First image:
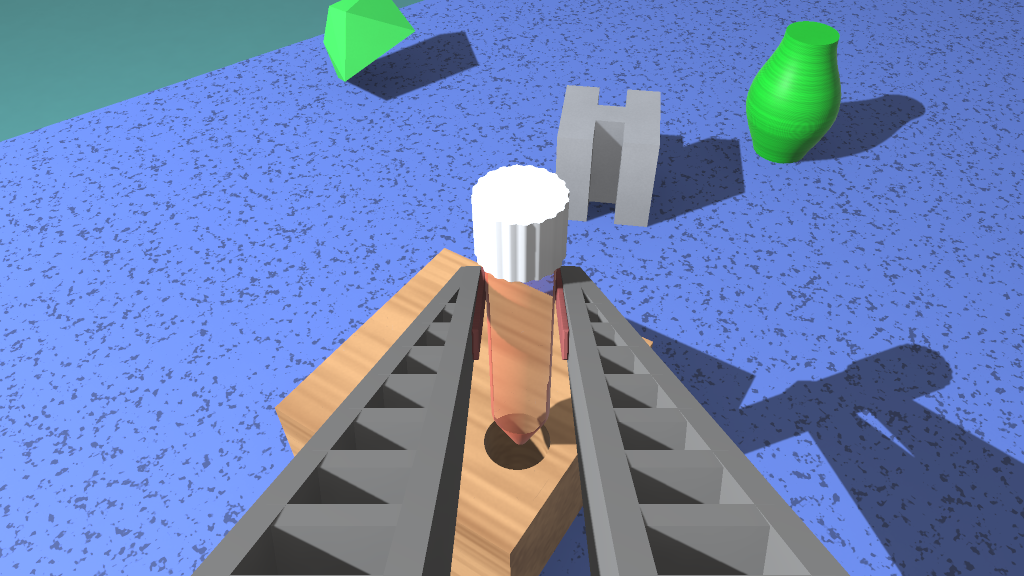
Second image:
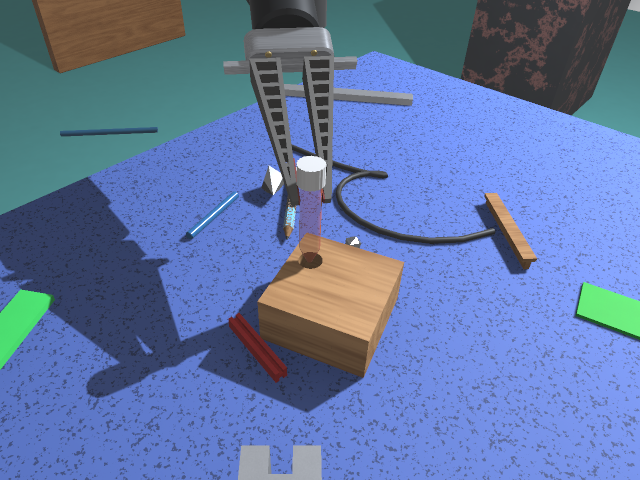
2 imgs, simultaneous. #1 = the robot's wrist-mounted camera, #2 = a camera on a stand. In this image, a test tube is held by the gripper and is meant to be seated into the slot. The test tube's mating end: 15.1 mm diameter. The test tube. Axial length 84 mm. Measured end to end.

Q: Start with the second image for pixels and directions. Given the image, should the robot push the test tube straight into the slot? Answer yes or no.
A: Yes. It's lined up and straight, so slide it straight in.
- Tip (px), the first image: (520, 438)
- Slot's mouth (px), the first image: (517, 440)
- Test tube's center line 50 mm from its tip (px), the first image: (520, 313)
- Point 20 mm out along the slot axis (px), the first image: (516, 396)
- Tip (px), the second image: (309, 260)
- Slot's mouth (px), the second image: (310, 260)
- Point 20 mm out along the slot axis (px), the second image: (311, 239)
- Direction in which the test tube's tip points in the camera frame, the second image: [-0.02, 0.76, 0.65]
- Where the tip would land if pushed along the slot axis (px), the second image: (309, 260)
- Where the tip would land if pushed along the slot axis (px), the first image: (520, 438)
